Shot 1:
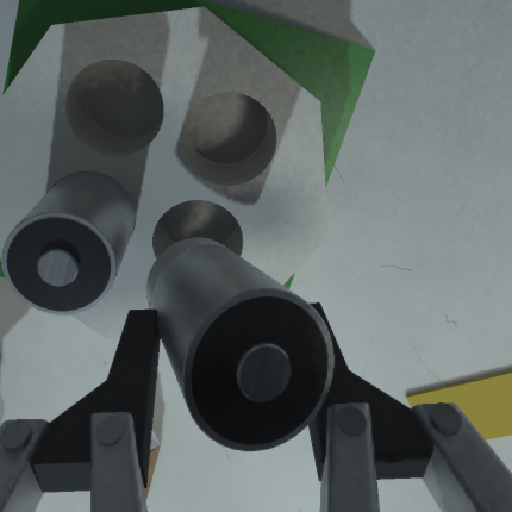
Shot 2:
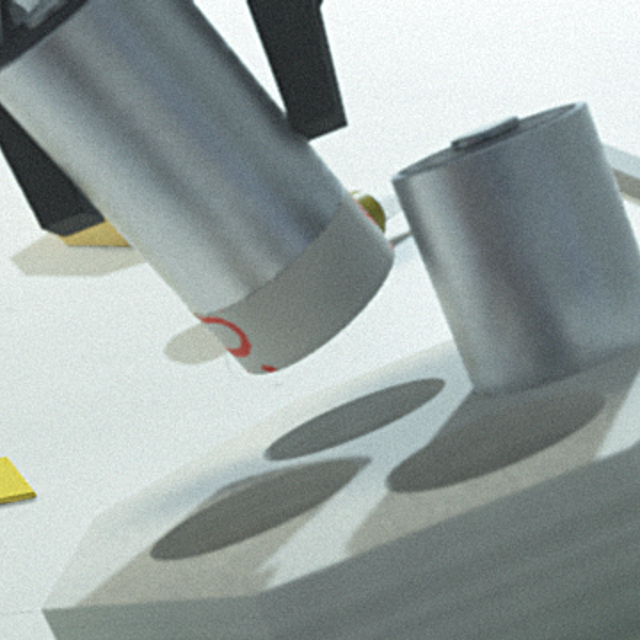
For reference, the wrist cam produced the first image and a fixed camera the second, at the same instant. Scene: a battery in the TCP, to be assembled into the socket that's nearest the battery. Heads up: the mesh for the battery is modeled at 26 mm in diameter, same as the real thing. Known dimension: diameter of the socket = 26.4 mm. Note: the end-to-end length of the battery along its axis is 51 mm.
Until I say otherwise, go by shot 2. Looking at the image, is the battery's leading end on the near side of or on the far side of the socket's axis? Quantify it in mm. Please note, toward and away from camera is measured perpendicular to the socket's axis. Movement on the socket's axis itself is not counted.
far side, 5.2 mm

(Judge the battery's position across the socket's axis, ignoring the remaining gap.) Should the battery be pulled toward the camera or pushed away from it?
pulled

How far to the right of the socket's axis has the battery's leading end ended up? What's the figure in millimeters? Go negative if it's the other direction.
1.5

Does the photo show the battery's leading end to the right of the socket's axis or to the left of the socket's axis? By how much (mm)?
right, 1.5 mm

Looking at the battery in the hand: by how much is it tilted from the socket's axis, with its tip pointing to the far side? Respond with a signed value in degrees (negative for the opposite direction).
13
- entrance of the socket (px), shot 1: (197, 242)
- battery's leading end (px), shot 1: (195, 286)
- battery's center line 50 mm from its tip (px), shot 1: (262, 370)
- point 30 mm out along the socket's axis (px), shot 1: (194, 302)
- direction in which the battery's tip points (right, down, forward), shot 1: [-0.25, 0.03, 0.97]
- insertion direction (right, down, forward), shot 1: [-0.01, -0.25, 0.97]
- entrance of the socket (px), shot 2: (354, 418)
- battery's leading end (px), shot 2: (319, 308)
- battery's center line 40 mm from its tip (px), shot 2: (116, 71)
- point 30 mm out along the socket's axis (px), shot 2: (264, 206)
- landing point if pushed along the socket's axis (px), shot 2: (361, 407)
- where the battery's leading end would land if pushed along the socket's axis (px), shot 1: (196, 259)
